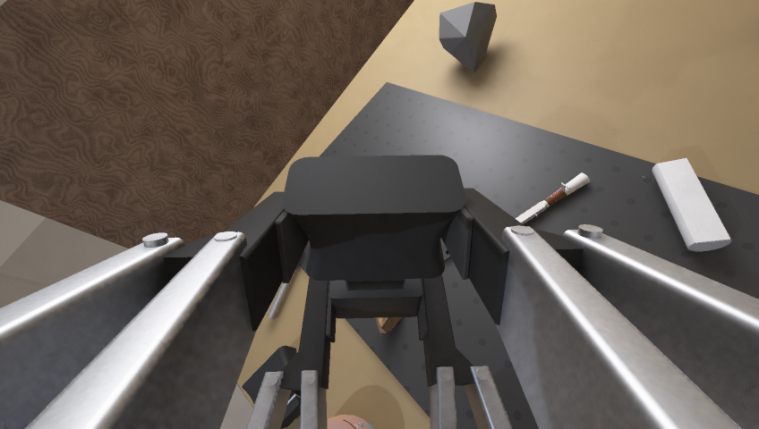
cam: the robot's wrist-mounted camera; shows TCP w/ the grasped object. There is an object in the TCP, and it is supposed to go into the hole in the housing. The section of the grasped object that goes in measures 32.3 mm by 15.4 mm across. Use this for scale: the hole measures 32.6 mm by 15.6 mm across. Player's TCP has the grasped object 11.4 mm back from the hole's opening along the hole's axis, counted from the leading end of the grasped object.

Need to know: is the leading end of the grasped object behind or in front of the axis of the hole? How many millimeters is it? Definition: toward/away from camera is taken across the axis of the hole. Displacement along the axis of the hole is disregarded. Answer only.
2 mm in front
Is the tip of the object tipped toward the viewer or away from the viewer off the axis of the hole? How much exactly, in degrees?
0.0°
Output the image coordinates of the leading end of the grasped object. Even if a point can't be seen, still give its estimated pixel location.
(375, 265)
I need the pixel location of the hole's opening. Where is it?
(375, 273)
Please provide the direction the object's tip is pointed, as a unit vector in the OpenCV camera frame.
[0.00, 0.63, 0.78]
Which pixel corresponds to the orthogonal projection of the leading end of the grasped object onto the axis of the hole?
(375, 260)
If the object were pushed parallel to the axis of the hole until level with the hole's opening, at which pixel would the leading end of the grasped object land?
(375, 278)
